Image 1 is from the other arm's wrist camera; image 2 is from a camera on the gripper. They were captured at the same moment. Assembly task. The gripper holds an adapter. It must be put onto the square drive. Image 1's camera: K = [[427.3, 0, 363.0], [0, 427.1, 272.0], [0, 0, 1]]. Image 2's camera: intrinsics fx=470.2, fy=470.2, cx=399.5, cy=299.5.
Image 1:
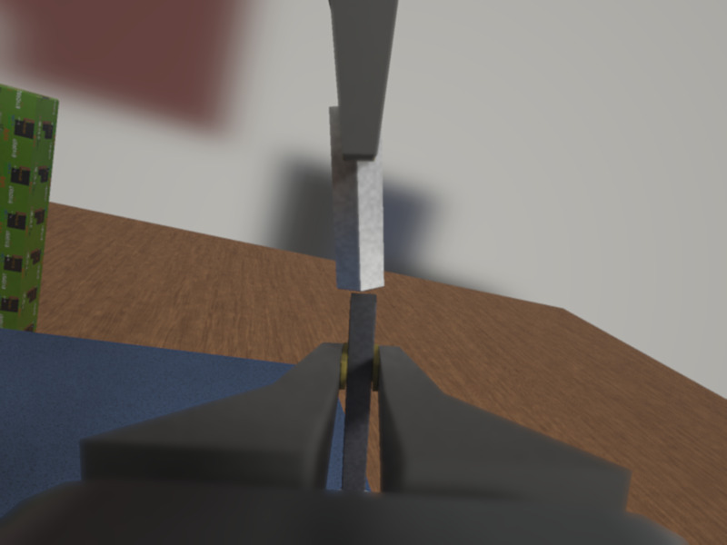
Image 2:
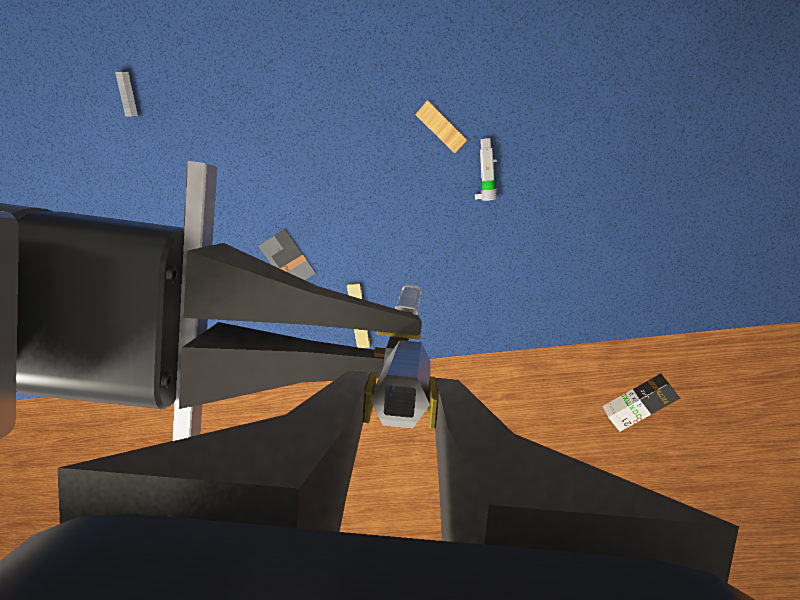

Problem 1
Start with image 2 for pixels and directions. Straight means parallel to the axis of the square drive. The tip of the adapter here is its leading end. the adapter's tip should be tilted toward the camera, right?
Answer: yes

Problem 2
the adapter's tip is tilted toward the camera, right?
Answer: no

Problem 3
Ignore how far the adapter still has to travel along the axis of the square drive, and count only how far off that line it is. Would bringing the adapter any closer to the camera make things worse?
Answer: Yes

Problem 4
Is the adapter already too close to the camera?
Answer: Yes

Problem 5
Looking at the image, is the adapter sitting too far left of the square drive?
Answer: No

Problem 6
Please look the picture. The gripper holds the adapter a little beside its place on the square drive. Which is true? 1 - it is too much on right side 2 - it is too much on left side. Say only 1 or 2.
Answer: 1

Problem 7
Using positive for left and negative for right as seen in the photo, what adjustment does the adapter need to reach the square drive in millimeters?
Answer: +4.5 mm

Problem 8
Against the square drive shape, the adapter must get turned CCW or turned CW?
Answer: CW

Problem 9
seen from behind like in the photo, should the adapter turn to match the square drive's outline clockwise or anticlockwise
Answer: clockwise
